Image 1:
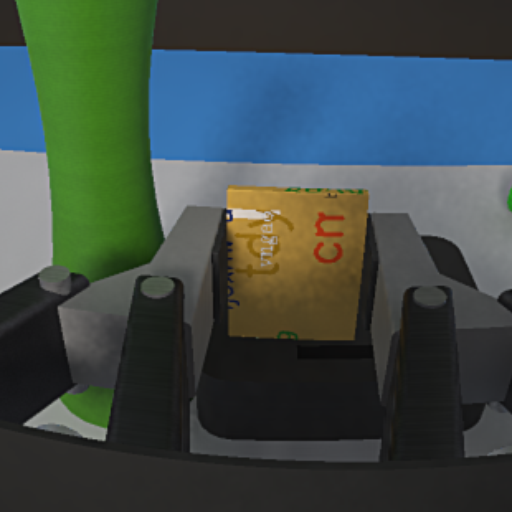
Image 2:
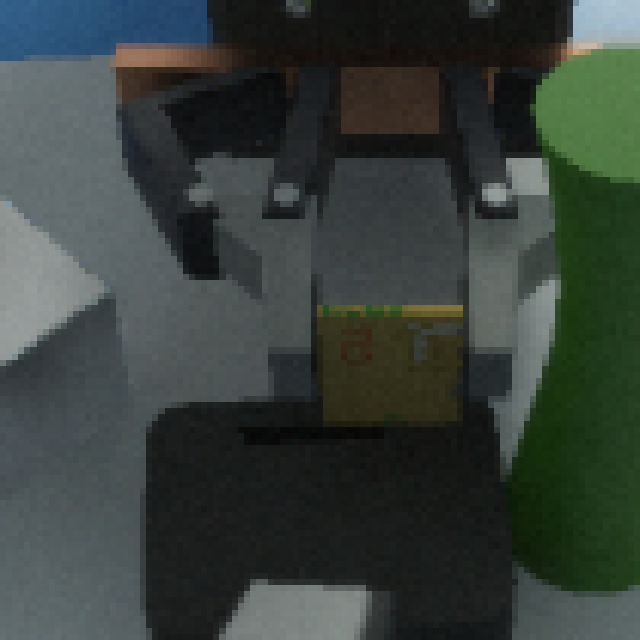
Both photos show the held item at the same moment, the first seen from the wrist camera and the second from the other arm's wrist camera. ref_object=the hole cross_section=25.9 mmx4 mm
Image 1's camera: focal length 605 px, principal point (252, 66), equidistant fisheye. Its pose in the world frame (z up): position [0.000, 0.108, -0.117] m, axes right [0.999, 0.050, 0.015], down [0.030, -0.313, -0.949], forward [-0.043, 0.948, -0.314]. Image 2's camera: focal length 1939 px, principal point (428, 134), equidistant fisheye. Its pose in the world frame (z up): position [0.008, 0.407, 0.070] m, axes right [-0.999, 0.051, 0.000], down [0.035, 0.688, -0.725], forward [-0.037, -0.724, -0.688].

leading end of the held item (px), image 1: (291, 336)
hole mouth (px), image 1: (362, 351)
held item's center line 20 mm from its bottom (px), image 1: (295, 250)
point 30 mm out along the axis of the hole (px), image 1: (381, 228)
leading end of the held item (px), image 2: (391, 417)
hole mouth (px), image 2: (311, 433)
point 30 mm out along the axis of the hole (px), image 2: (303, 323)
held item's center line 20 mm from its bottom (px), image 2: (391, 351)
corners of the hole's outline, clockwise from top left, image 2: (238, 428), (383, 420), (384, 437), (239, 445)
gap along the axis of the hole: 3.9 mm
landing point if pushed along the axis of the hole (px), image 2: (391, 431)
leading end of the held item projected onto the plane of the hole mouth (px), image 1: (290, 350)
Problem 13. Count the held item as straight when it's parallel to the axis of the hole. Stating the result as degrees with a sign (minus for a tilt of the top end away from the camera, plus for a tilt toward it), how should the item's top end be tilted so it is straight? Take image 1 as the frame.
+4.2°
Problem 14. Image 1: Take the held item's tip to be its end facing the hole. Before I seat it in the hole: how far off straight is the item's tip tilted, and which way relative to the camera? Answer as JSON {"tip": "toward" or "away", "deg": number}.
{"tip": "toward", "deg": 4.2}
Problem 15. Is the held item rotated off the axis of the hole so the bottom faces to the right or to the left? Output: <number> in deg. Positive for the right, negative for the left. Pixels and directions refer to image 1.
1.3
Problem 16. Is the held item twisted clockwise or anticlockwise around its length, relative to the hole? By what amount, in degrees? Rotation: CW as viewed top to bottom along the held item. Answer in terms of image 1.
3.5° clockwise
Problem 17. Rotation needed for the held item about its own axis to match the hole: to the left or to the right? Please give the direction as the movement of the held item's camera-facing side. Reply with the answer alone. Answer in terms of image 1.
right
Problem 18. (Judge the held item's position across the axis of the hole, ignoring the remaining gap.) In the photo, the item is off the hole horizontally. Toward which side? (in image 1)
The left side
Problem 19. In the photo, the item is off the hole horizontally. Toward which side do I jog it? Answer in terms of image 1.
The right side
